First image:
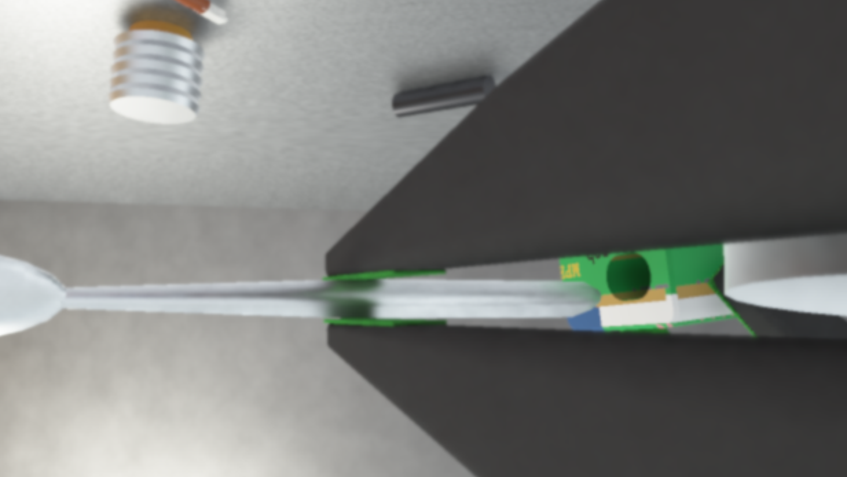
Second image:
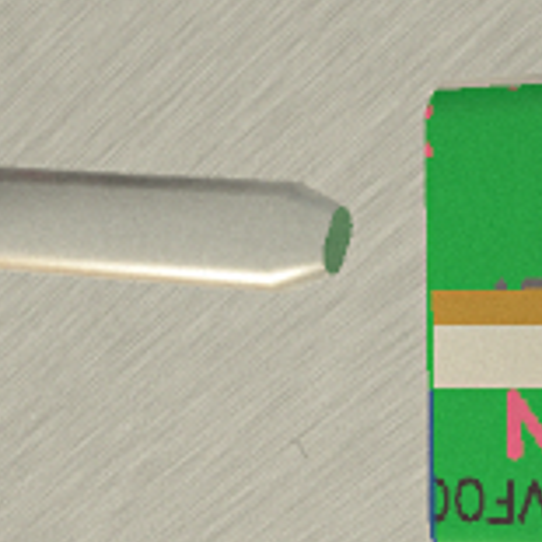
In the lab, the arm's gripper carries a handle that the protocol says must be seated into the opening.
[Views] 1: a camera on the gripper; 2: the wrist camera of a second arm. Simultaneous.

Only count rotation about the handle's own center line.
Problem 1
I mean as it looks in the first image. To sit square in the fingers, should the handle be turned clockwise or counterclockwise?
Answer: clockwise
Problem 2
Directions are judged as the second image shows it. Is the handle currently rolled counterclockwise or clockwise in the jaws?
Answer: clockwise
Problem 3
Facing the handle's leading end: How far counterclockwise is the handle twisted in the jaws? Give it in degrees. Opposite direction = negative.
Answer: -28
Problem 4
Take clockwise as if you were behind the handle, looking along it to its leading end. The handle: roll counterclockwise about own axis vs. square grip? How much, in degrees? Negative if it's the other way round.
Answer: 28
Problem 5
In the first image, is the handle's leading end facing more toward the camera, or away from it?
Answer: away
